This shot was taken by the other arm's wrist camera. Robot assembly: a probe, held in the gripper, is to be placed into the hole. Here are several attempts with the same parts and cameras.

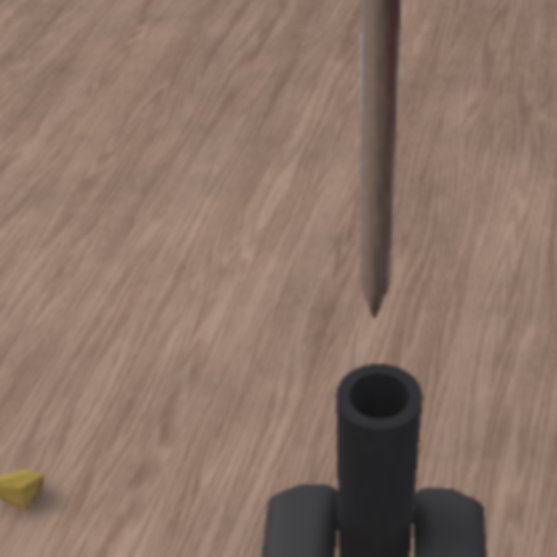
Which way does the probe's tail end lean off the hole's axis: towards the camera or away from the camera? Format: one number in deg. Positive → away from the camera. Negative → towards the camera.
0
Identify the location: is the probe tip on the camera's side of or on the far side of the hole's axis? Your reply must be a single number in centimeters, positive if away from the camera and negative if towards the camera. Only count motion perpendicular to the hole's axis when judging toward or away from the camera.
0.20
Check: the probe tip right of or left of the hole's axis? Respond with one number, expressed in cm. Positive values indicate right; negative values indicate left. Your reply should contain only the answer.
-0.06
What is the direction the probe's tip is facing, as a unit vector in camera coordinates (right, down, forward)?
[-0.02, 0.56, 0.83]

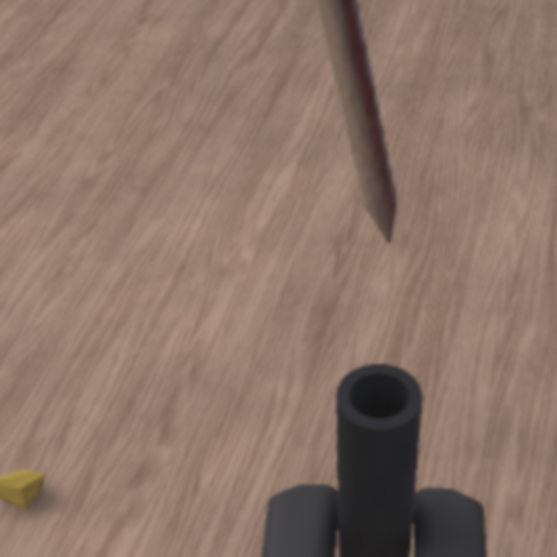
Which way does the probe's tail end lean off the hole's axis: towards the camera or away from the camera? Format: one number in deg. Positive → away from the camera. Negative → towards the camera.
0
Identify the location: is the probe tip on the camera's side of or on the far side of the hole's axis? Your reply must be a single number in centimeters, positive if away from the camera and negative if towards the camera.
0.05
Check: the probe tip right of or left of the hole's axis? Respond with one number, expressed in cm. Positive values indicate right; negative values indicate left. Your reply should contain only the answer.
0.04
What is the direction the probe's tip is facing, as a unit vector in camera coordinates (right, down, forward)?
[0.18, 0.56, 0.81]

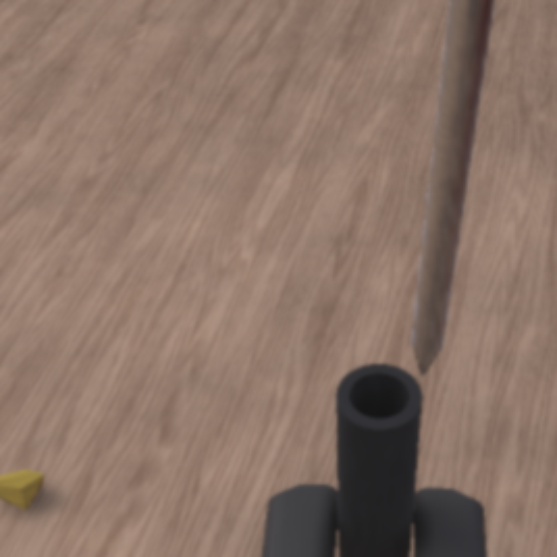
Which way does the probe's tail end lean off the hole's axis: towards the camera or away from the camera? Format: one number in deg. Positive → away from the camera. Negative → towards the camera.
-2
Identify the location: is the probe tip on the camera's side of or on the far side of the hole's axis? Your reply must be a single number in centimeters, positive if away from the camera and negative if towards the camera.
-0.47
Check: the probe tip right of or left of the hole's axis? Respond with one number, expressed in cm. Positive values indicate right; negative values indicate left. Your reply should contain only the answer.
0.37
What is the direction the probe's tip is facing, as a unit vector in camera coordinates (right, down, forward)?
[-0.05, 0.52, 0.85]

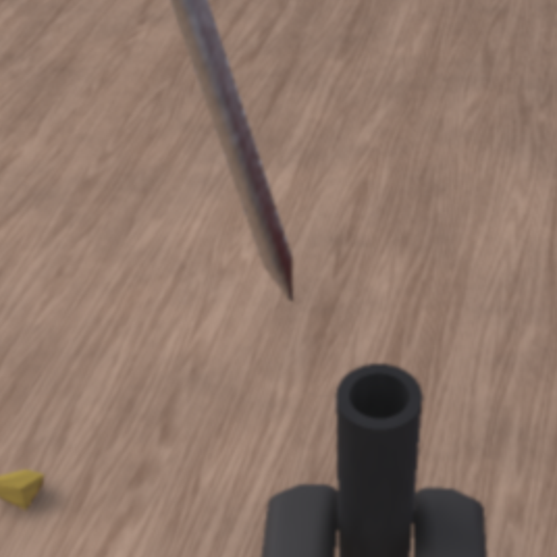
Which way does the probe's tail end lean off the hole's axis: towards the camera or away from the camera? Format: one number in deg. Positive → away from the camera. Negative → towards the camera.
14
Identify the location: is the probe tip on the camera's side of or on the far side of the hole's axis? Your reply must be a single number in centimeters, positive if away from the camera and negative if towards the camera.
0.43
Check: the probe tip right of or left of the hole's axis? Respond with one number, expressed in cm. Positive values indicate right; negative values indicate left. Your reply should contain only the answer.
-0.77
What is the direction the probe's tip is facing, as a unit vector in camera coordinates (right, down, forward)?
[0.24, 0.71, 0.66]

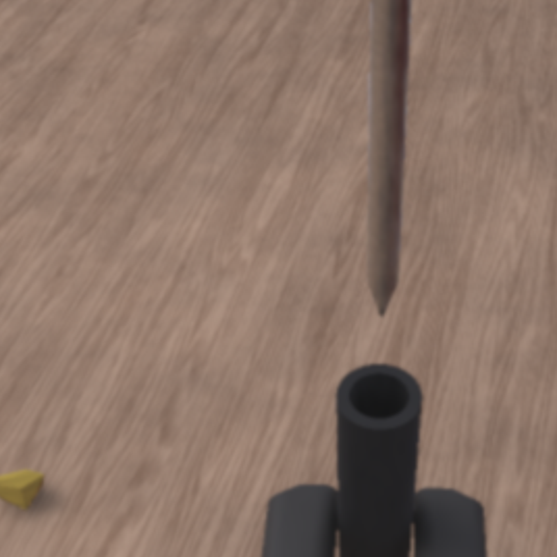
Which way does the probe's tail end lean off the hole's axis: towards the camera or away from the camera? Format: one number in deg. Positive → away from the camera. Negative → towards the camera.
0
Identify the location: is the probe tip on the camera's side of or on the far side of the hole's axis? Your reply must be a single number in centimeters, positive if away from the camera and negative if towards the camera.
0.00
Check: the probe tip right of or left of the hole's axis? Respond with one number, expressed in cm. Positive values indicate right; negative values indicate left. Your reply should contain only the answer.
0.00
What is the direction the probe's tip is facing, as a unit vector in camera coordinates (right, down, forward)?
[-0.02, 0.56, 0.83]

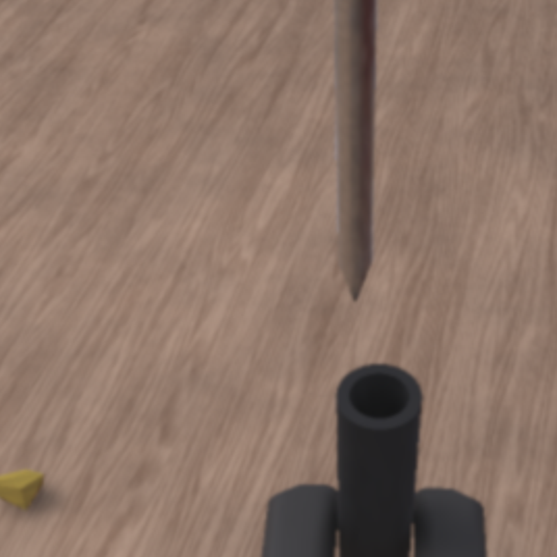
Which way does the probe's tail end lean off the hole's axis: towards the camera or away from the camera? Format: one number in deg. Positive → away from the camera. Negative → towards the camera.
0
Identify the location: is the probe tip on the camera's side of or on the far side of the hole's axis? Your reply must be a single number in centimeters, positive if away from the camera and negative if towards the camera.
-0.33
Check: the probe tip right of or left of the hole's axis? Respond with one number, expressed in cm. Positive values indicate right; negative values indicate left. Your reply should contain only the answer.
-0.22
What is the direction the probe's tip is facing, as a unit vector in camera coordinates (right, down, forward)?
[-0.01, 0.56, 0.83]
